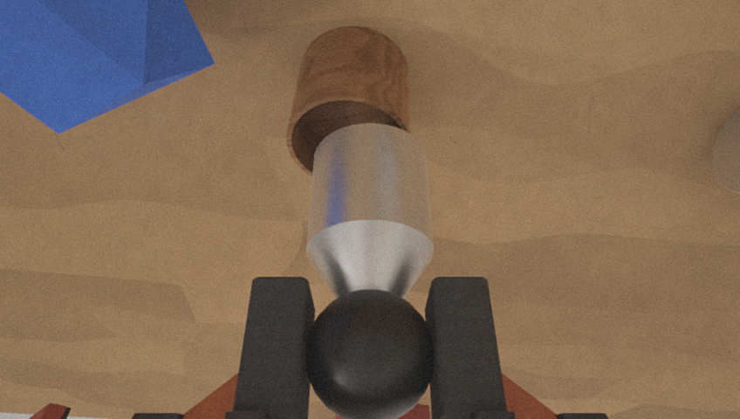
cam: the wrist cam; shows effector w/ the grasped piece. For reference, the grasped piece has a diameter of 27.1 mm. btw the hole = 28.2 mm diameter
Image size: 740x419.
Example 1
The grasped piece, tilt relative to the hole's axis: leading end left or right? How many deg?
left, 2°
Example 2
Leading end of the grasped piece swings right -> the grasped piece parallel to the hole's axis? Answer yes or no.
yes
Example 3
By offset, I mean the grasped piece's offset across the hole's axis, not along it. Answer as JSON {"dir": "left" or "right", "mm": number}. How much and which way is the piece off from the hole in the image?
{"dir": "right", "mm": 5.5}
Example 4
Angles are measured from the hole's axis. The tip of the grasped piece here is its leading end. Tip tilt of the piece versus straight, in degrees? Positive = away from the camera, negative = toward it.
-5°
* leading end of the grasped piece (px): [370, 161]
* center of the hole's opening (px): [348, 146]
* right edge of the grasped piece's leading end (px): [423, 163]
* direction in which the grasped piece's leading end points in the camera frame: [0.00, -0.83, 0.56]
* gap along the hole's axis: 3.9 mm
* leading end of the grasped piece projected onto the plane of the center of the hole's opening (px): [370, 150]
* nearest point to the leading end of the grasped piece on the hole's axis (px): [347, 157]
